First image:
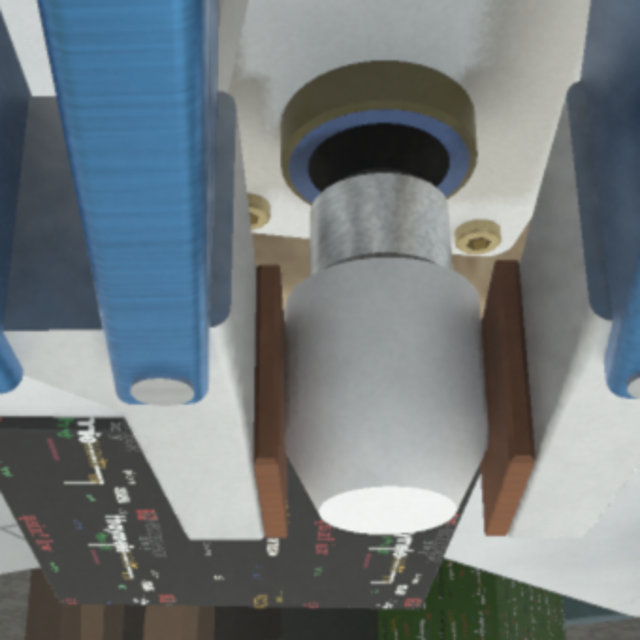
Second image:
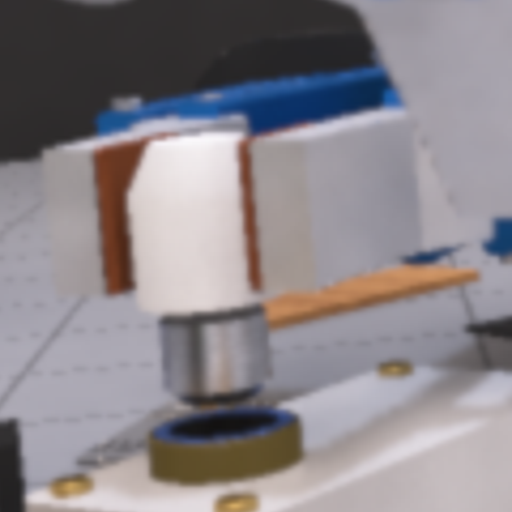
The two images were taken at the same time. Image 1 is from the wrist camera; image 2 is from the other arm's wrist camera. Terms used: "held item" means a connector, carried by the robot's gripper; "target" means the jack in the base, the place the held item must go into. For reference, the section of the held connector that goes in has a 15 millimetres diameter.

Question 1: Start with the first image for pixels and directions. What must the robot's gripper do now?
It's lined up and straight, so guide it straight in.
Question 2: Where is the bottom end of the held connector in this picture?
[378, 197]
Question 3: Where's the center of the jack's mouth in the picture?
[378, 167]
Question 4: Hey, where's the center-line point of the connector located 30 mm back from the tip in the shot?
[385, 450]
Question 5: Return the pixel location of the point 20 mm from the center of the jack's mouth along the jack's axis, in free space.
[383, 326]
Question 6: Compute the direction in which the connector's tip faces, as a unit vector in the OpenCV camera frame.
[0.02, -0.91, 0.40]
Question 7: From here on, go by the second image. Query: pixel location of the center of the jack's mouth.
[223, 425]
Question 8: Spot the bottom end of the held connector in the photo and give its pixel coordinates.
[220, 397]
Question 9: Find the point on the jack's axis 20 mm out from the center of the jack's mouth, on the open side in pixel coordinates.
[211, 283]
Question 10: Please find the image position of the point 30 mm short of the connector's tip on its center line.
[200, 185]
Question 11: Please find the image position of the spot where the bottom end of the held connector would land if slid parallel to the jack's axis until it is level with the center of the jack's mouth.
[222, 425]
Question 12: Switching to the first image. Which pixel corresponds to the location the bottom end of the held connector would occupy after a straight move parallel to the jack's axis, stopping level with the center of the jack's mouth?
[377, 167]
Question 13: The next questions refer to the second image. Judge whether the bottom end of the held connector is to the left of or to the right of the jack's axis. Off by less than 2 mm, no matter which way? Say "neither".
neither
